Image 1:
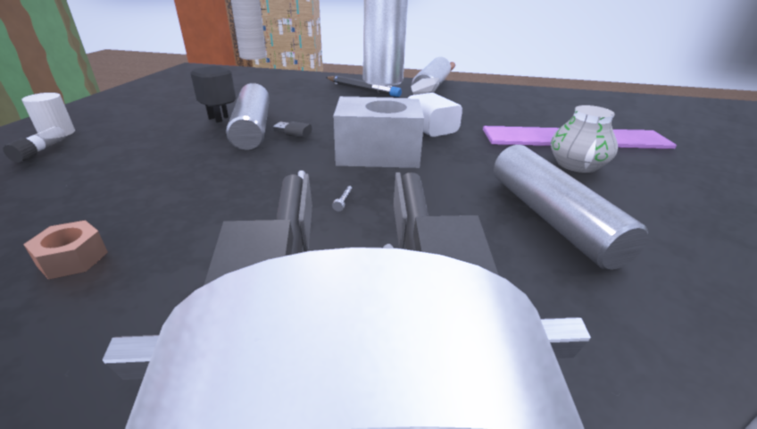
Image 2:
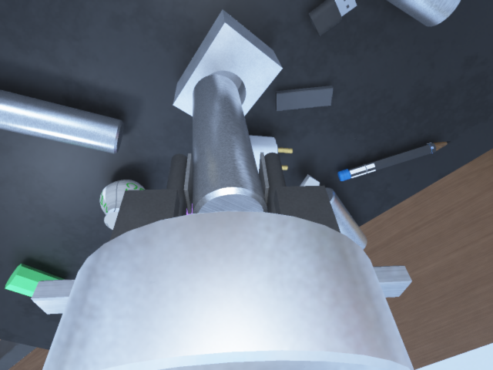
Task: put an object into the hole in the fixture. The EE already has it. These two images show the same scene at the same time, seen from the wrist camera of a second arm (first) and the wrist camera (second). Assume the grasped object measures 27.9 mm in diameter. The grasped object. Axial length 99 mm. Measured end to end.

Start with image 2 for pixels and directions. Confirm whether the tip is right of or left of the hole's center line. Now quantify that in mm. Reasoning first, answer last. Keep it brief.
Tip at (215, 95), hole at (223, 93)
Gap along the axis ≈ 19.9 mm
Pushed straight in, it lands at (215, 83)
Its miss has a component of 7.4 px left
Scale that way ≈ 1.5 px/mm
Offset = 7.4 / 1.5 = 4.9 mm
Final answer: left, 4.9 mm
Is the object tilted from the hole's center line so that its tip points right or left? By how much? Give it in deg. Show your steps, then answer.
Tip at (215, 95)
50 mm back along its center line: (221, 142)
If it were straight, that would be at (217, 139)
The difference has a component of 3.6 px right
At about 2.06 px/mm, that's 3.6 / 2.06 = 1.7 mm
Its back end leans asin(1.7 / 50) = 2° that way, so its tip points left
Final answer: left, 2°
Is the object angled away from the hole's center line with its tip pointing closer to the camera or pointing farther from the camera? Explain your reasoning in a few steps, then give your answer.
If it were straight, the object would be seen about 24° from end-on
It's seen about 26° from end-on
Its back end leans 26 - 24 = 2° farther from the camera, so its tip points closer to the camera
Final answer: closer
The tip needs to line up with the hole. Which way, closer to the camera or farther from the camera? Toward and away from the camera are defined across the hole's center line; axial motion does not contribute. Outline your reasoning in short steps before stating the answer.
Image 2: tip at (215, 95), hole at (223, 93)
Image 1: tip at (382, 81), hole at (386, 106)
Let g be the gap along the axis, d the offset away from image 2's camera, and s the offset to the right in image 2
s ≈ -4.9 mm
In image 2 it looks 1.0 mm out along the axis: 0.4 g + 0.92 d + 0.03 s = 1.0
In image 1 it looks 16.4 mm out along the axis: 0.95 g + 0.19 d + 0.23 s = 16.4
Solving: g = 19.9 mm, d = -7.4 mm
Final answer: farther
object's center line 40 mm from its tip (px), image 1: (385, 17)
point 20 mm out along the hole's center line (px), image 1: (387, 78)
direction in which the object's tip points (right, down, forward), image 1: [-0.03, 0.86, 0.50]
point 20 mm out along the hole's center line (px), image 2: (224, 107)
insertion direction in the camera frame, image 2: [-0.10, -0.65, 0.76]
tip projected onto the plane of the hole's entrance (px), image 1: (382, 110)
